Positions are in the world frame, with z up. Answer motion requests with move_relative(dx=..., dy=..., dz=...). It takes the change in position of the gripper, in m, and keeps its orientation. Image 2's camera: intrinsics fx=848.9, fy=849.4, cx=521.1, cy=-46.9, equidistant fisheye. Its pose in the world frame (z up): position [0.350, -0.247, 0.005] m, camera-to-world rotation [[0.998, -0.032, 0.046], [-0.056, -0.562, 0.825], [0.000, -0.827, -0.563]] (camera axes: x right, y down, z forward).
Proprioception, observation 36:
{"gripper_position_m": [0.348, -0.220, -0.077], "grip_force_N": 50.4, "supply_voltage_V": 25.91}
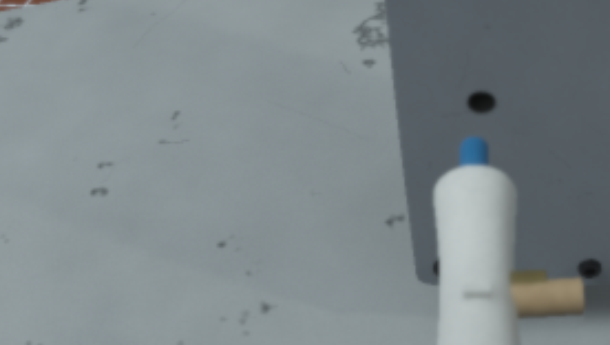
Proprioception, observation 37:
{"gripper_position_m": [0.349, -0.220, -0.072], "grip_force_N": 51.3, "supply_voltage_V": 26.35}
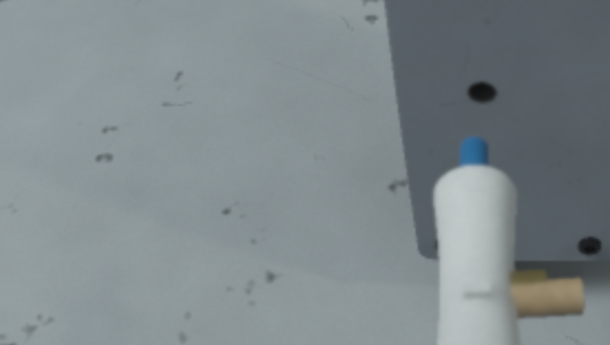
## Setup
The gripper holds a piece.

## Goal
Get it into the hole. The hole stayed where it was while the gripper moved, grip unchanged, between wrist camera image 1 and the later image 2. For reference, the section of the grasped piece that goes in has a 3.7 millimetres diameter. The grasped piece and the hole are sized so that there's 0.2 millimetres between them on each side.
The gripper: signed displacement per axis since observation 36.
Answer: [0.001, 0.000, 0.005]
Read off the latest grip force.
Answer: 51.3 N
